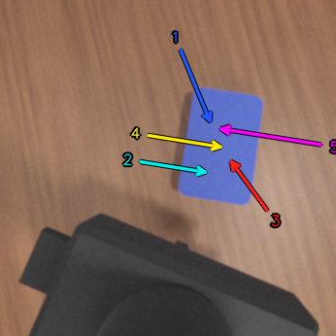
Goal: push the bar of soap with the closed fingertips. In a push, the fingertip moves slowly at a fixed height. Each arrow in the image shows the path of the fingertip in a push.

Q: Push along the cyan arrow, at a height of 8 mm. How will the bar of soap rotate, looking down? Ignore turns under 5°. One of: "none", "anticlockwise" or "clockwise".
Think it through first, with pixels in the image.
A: The push goes from (140, 161) to (205, 172).
In the image, it goes mostly right.
The center of mass is at (219, 146).
The push's line passes below the center of mass.
Pushing right, below the center of mass, turns it counterclockwise.
Answer: anticlockwise
